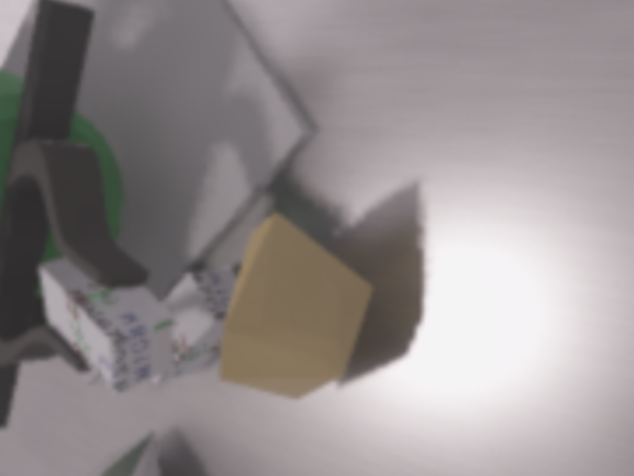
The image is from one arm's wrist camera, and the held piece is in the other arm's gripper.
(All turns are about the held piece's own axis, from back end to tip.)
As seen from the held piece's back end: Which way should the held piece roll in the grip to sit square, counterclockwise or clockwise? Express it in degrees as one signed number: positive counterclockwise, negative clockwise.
20
